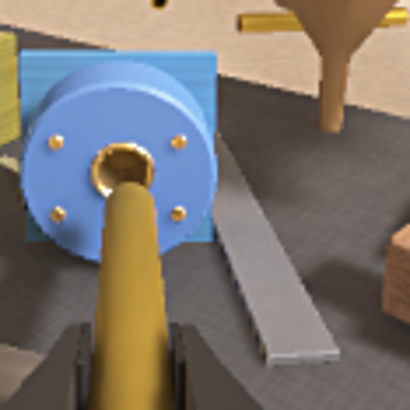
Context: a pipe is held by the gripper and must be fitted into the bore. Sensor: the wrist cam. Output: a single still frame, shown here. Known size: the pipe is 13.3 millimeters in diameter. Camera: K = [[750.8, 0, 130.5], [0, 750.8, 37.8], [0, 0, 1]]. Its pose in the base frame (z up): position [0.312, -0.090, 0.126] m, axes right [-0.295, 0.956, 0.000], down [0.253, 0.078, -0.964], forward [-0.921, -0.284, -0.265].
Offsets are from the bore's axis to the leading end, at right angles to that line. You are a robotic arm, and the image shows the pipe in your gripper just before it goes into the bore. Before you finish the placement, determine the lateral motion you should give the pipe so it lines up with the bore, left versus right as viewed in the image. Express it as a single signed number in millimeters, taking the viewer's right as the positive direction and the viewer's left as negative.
-1.9 mm
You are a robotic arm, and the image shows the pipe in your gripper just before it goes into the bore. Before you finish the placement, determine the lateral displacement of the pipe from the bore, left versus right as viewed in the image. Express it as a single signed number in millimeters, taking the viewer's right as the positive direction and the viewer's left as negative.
+1.9 mm
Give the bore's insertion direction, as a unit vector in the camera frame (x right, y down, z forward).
[-0.01, -0.27, 0.96]
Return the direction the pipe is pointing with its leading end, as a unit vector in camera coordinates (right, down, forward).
[0.00, -0.14, 0.99]
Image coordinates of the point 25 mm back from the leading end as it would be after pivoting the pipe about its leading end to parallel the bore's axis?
(129, 258)
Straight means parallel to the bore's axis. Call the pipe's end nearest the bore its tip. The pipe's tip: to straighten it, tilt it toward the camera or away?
Toward, by 7°.
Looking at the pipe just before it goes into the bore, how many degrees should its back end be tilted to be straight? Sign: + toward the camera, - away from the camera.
-7°
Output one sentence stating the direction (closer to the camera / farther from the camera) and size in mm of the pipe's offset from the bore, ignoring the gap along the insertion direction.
The pipe is 3.5 mm farther from the camera.
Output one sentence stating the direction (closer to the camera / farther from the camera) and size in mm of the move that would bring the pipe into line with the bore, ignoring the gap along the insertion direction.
Move it 3.5 mm closer to the camera.
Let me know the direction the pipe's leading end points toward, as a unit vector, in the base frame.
[-0.95, -0.30, -0.13]
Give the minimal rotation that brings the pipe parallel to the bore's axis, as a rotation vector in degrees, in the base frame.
[-2, 7, 0]
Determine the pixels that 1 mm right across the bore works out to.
3.6
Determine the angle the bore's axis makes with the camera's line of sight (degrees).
26
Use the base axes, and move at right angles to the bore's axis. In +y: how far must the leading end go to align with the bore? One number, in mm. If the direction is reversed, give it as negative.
-1.8
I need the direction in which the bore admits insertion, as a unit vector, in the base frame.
[-0.95, -0.30, 0.00]
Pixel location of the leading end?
(129, 206)
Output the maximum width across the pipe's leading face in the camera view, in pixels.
50
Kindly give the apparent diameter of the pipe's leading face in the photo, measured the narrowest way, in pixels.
48
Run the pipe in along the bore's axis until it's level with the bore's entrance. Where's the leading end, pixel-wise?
(129, 185)
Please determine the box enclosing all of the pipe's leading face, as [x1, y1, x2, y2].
[104, 182, 154, 230]
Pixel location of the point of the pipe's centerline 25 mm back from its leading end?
(129, 246)
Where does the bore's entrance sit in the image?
(122, 173)
